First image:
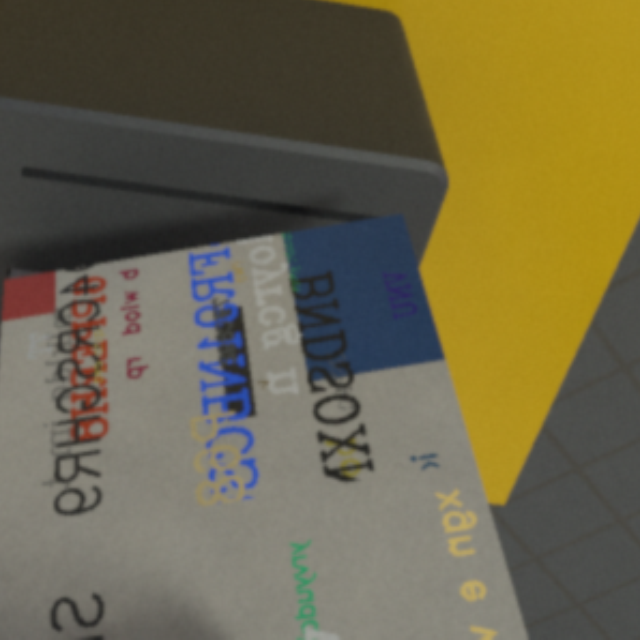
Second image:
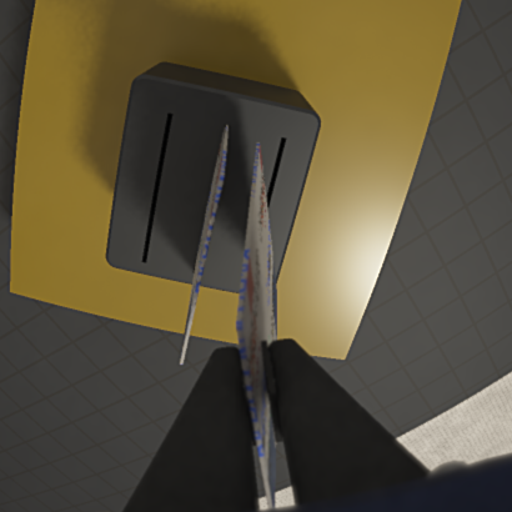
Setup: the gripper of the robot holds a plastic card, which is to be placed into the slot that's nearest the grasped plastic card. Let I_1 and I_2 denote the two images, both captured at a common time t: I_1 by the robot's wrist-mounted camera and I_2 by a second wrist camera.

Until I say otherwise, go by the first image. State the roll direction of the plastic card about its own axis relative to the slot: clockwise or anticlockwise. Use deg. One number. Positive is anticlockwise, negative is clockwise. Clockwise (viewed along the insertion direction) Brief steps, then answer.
Across its tip, its midline runs from (15, 279) to (392, 216)
Matched to the slot, that would run from (11, 230) to (385, 264)
So it's rolled about 20° anticlockwise
Final answer: 20
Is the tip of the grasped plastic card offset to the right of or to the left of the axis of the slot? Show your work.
Tip at (204, 248), slot at (215, 198)
Gap along the axis ≈ 11.8 mm
Pushed straight in, it lands at (202, 195)
Its miss has a component of 12.5 px to the left
Scale that way ≈ 7.05 px/mm
Offset = 12.5 / 7.05 = 1.8 mm
Final answer: left
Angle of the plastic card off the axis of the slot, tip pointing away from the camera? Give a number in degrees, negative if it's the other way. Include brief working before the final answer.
If it were straight, the plastic card would be seen about 39° from end-on
It's seen about 43° from end-on
Its rear end leans 43 - 39 = 4° further from the camera, so its tip points nearer to the camera
Final answer: -4
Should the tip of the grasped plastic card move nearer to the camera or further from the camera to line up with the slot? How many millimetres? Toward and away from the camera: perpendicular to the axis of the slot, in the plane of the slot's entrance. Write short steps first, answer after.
The first image: tip at (204, 248), slot at (215, 198)
The second image: tip at (268, 223), slot at (264, 214)
Let g be the gap along the axis, d the offset away from the first image's camera, and s the offset to the right in the first image
s ≈ -1.8 mm
In the first image it looks 6.6 mm out along the axis: 0.6 g + 0.8 d + 0.01 s = 6.6
In the second image it looks 0.8 mm across the axis (right is positive): -0.99 d - 0.14 s = 0.8
Solving: g = 11.8 mm, d = -0.6 mm
Final answer: 0.6 mm further
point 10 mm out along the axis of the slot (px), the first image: (217, 242)
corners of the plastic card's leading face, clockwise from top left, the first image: (15, 277), (392, 214), (392, 219), (16, 281)
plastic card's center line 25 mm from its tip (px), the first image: (219, 390)
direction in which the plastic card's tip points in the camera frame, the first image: [-0.10, -0.61, 0.79]
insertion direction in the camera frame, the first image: [-0.04, -0.55, 0.83]
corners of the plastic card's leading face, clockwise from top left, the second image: (257, 146), (260, 146), (277, 291), (274, 291)
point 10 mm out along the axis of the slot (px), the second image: (265, 226)
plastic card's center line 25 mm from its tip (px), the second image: (266, 265)
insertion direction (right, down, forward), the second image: [0.00, -0.29, 0.96]
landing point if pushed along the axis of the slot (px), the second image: (266, 209)
